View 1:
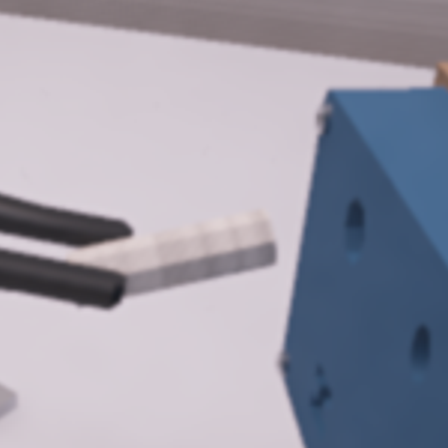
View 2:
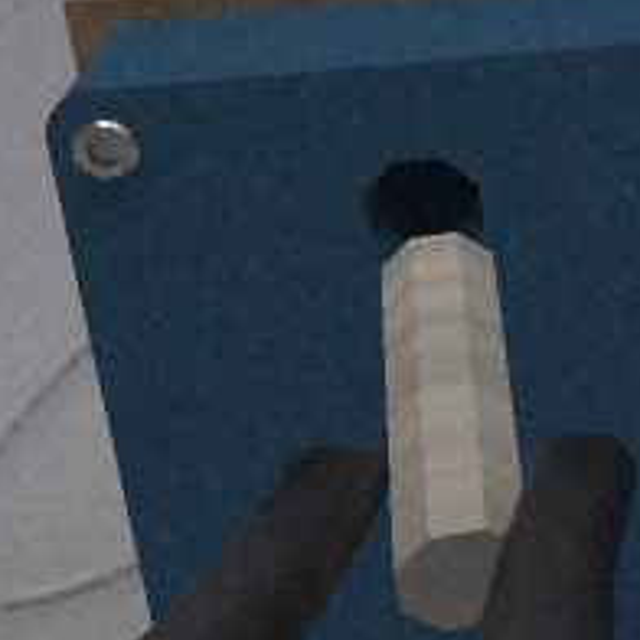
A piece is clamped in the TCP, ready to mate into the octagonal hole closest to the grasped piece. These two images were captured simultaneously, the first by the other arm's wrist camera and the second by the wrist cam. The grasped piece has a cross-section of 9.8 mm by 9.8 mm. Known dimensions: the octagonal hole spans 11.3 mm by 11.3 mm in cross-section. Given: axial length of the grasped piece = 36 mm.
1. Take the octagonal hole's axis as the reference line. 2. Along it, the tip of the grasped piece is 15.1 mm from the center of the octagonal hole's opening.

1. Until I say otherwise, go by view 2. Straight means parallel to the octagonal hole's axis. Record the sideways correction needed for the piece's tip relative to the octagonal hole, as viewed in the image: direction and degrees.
Right, 8°

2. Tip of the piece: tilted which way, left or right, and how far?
8° to the left

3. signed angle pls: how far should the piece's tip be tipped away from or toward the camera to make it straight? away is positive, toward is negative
+10°

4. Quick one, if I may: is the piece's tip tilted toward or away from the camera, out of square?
Toward

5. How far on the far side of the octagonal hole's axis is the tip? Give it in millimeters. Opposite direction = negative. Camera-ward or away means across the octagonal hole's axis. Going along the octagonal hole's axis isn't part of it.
-0.7

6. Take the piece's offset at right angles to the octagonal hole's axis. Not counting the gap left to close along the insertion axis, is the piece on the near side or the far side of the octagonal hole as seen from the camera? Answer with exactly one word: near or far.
near

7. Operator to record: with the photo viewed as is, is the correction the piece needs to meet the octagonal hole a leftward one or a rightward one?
Leftward
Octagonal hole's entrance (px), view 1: [354, 230]
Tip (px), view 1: [269, 237]
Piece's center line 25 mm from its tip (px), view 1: [130, 268]
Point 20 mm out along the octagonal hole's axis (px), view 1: [239, 230]
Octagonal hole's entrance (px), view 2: [423, 213]
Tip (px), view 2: [440, 279]
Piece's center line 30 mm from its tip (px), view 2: [460, 521]
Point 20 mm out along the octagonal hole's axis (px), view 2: [407, 307]
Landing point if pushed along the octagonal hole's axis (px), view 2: [449, 210]
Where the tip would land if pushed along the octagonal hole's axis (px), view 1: [358, 237]

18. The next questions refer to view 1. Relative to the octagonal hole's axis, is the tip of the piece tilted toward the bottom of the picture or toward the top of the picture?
Up

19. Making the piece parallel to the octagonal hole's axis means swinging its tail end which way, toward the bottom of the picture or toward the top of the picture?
Up
